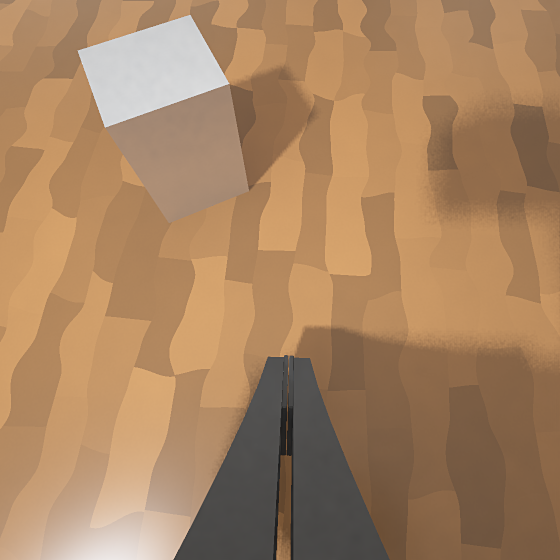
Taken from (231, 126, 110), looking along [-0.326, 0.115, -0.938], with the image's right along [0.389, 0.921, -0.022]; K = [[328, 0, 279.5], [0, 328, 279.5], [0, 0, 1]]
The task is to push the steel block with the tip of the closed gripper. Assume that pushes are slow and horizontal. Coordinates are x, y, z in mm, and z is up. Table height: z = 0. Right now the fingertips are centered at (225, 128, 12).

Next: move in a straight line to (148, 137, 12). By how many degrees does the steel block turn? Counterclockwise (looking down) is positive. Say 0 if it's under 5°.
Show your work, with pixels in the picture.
The push goes from (288, 377) to (228, 166).
In the picture, it goes mostly up.
The center of mass is at (178, 133). Projected to the push's height, it's at (187, 156).
The push's line passes right of the center of mass.
Pushing up, right of the center of mass, turns it counterclockwise.
Answer: 20

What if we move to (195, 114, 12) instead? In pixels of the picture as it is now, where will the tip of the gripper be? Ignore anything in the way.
(206, 304)

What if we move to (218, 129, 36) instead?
(278, 342)
